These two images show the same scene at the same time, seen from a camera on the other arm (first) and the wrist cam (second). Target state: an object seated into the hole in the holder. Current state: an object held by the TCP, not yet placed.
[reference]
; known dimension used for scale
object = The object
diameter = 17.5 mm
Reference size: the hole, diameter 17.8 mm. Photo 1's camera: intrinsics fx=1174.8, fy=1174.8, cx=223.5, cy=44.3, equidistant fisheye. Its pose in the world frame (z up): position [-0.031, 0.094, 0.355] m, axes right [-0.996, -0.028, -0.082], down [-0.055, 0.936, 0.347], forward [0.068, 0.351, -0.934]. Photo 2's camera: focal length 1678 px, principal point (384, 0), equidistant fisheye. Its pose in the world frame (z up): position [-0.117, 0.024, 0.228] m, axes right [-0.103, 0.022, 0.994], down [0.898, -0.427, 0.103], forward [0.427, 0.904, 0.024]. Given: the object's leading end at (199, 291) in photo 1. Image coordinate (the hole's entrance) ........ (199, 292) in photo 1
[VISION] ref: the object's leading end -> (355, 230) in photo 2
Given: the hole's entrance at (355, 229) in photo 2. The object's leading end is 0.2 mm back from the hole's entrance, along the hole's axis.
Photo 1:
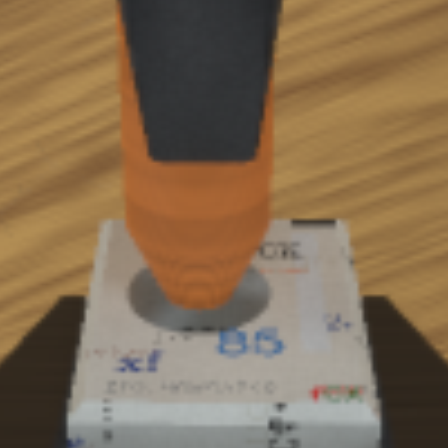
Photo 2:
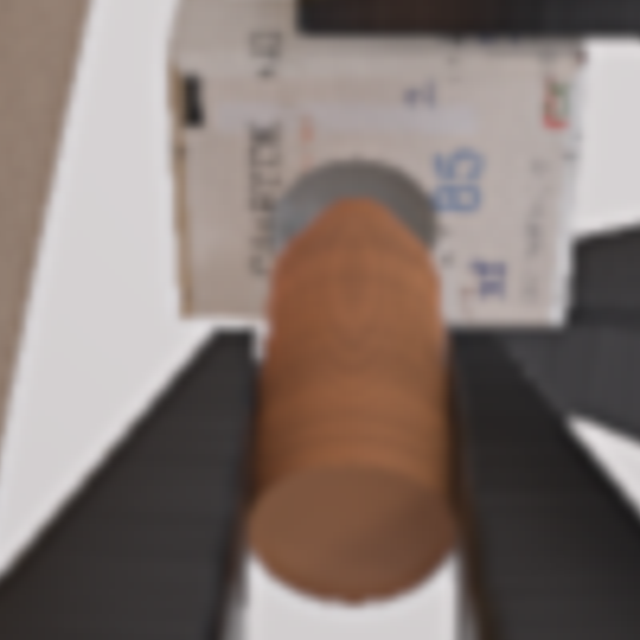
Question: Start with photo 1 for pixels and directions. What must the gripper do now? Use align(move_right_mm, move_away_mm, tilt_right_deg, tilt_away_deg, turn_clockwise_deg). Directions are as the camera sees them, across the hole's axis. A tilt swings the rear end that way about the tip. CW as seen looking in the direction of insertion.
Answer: align(0.0, 0.0, 0, 0, 0)
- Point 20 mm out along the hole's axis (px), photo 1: (197, 149)
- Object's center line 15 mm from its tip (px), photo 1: (197, 185)
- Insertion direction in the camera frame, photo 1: [0.00, 0.93, 0.38]
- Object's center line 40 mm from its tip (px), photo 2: (352, 491)
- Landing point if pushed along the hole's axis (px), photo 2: (355, 229)
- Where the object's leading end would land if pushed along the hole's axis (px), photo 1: (199, 292)

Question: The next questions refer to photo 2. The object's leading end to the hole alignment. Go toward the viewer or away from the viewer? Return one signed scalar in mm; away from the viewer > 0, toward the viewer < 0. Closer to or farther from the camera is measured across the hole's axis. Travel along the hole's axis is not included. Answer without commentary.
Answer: 0.0
